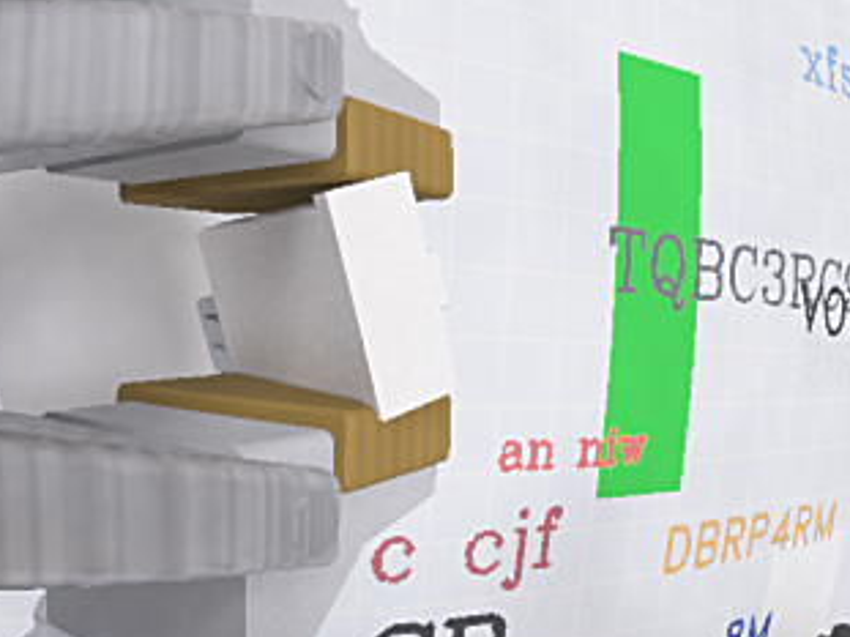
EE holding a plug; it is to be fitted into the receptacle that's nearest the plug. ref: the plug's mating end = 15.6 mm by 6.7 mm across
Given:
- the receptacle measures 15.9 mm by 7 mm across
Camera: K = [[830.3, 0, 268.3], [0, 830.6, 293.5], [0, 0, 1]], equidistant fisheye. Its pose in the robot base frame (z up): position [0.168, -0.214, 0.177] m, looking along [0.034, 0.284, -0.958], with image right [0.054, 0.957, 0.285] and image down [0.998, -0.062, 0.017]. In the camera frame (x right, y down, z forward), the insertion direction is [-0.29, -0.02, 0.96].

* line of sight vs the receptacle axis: 15°

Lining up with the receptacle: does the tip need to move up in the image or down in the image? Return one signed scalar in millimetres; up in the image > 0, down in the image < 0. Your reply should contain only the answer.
-7.8
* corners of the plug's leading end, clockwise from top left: (194, 230), (252, 214), (288, 354), (233, 374)

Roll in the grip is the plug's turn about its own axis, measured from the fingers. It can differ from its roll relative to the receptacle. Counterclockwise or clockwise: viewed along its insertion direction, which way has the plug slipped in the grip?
It has slipped counterclockwise in the grip.

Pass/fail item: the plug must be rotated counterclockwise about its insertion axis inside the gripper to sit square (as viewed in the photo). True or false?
False

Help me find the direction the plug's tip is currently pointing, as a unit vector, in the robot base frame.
[0.01, -0.13, -0.99]
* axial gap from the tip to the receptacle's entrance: 19.0 mm

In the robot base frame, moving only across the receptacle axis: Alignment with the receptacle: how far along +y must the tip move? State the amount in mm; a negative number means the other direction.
3.8

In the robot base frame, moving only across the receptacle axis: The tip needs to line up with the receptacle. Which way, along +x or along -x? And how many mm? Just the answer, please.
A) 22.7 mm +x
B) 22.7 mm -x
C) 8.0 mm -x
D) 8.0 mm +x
D
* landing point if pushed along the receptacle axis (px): (204, 291)

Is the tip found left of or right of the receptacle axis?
left

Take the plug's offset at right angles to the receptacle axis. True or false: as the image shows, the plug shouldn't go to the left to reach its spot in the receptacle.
True
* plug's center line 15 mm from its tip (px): (306, 294)
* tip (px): (242, 294)

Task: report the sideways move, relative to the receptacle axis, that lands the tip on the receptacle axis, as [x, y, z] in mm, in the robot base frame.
[8.0, 3.8, 0.0]
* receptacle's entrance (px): (237, 351)
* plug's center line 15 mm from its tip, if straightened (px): (286, 296)

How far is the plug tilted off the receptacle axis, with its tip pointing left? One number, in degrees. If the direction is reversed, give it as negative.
8

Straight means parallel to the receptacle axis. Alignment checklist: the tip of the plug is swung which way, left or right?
left
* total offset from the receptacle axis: 8.9 mm
